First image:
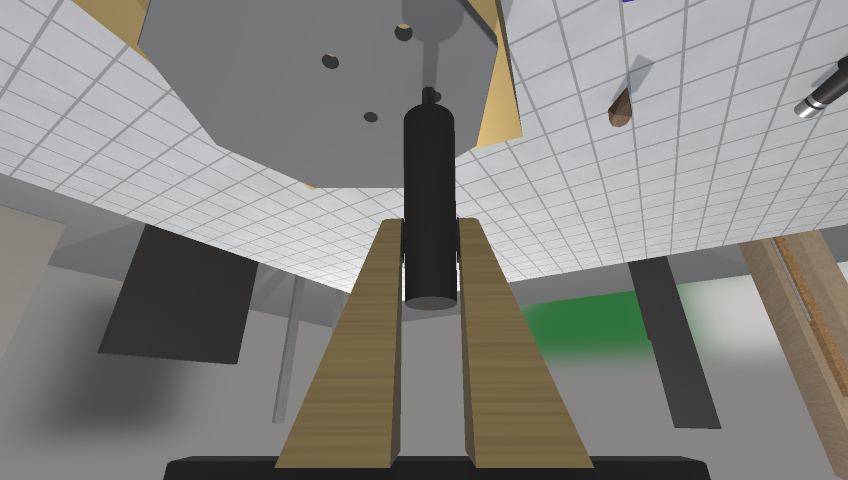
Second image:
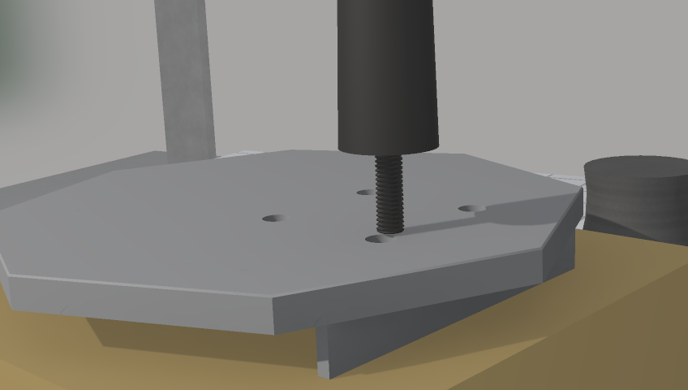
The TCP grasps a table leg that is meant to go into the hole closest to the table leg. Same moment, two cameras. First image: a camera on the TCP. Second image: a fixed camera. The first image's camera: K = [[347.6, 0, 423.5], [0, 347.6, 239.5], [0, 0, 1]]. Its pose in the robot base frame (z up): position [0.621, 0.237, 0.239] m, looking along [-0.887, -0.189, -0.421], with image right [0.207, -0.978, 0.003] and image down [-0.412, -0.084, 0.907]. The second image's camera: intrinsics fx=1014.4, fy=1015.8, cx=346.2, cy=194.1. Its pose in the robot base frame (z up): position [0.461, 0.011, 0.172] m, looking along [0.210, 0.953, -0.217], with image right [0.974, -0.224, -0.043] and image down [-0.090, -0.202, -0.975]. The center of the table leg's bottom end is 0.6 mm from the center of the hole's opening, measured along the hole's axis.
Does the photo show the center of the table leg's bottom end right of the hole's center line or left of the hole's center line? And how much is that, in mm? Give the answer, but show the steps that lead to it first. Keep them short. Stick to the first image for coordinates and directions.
Tip at (428, 91), hole at (434, 97)
Gap along the axis ≈ 0.6 mm
Pushed straight in, it lands at (428, 90)
Its miss has a component of 5.4 px left
Scale that way ≈ 2.29 px/mm
Offset = 5.4 / 2.29 = 2.4 mm
=> Left, 2.4 mm

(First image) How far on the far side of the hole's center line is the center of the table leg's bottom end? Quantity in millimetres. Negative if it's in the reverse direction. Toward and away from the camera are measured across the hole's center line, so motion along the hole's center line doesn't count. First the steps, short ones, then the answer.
The first image: tip at (428, 91), hole at (434, 97)
The second image: tip at (390, 230), hole at (380, 238)
Let g be the gap along the axis, d the offset away from the first image's camera, and s the offset to the right in the first image
s ≈ -2.4 mm
In the first image it looks -2.2 mm out along the axis: 0.68 g + 0.73 d + 0.01 s = -2.2
In the second image it looks 1.6 mm out along the axis: 0.97 g - 0.12 d - 0.23 s = 1.6
Solving: g = 0.6 mm, d = -3.6 mm
=> -3.6

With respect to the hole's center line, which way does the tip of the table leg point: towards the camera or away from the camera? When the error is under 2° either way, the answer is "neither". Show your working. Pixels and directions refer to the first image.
If it were straight, the table leg would be seen about 42° from end-on
It's seen about 41° from end-on
Its tail end leans 42 - 41 = 1° towards the camera, so its tip points away from the camera
=> neither
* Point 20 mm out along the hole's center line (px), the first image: (434, 132)
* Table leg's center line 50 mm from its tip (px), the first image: (429, 188)
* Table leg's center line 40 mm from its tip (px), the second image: (385, 39)
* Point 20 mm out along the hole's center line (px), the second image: (377, 143)
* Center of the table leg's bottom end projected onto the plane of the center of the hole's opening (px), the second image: (390, 233)

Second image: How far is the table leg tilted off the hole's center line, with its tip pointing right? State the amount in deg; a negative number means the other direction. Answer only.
-1
